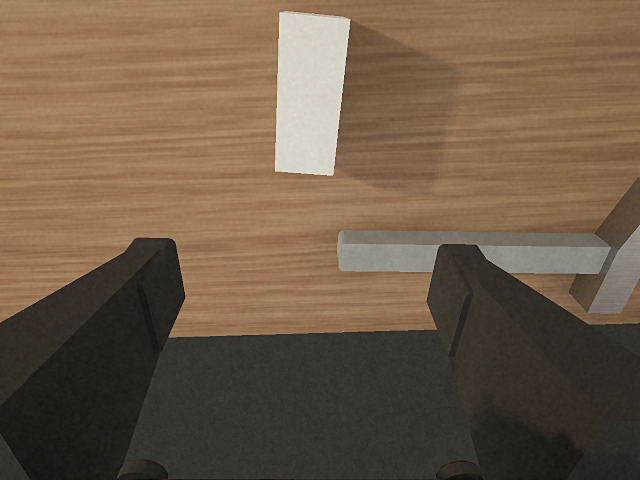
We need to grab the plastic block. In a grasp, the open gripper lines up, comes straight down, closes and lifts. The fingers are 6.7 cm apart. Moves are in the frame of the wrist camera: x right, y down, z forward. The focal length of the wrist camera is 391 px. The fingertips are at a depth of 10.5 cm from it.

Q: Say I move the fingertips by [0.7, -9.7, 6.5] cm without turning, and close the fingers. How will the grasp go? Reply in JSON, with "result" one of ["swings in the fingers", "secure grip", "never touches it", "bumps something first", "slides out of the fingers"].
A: {"result": "secure grip"}
